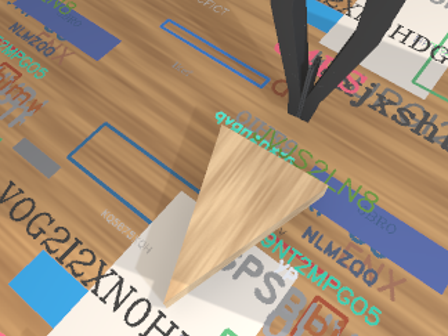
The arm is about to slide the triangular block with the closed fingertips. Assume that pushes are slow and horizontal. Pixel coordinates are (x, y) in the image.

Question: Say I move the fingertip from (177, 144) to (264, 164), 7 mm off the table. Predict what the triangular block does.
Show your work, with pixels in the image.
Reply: In the image, it goes mostly right.
The center of mass is at (240, 203).
The push's line passes above the center of mass.
Pushing right, above the center of mass, turns it clockwise.
Answer: It slides, and turns clockwise by about 40° (seen from above).
